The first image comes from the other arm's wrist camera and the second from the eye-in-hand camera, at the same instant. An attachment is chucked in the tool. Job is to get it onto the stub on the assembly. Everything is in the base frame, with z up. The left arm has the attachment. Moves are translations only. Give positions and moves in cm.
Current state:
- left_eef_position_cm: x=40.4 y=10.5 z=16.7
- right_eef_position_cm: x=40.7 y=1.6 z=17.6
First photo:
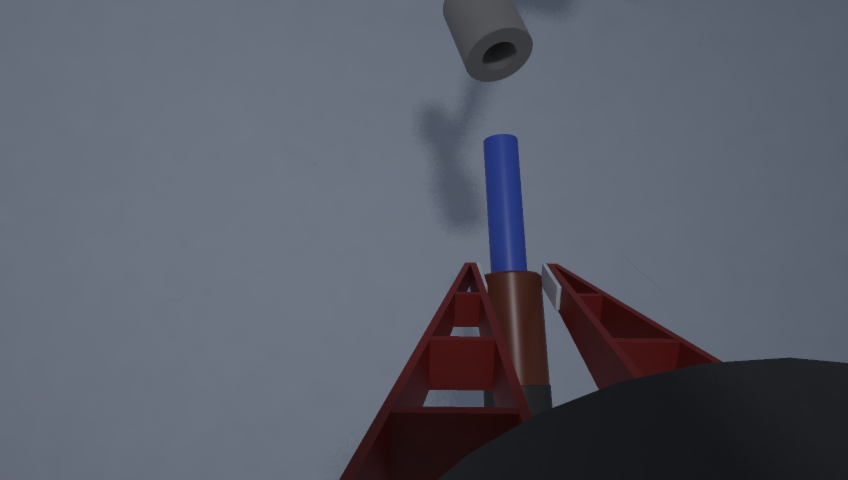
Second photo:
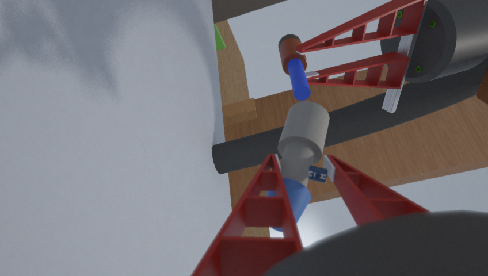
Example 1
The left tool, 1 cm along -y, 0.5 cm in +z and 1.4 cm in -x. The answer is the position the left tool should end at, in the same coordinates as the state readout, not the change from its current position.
x=39.0 y=9.5 z=17.2
